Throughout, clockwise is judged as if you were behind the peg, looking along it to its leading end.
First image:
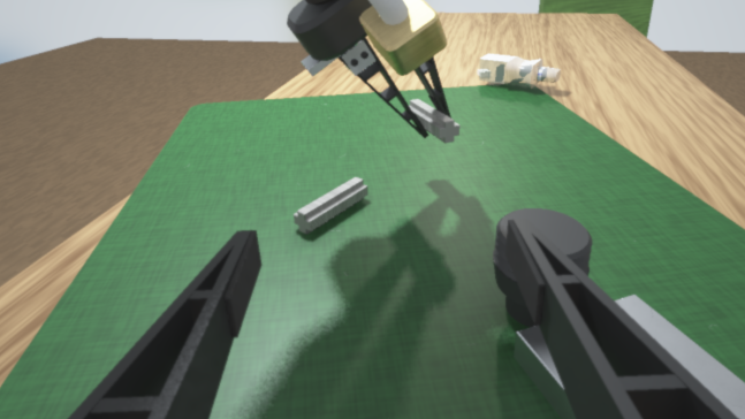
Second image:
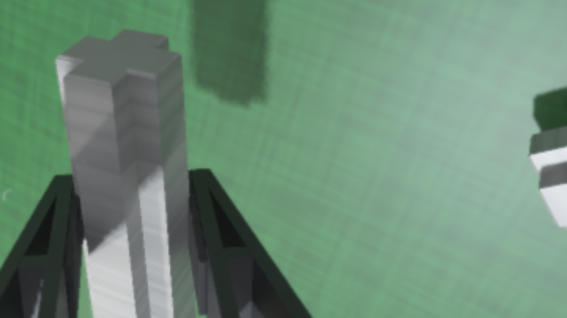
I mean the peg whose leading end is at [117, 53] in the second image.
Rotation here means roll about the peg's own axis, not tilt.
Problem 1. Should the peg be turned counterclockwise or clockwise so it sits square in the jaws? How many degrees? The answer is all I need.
Clockwise, 31 deg
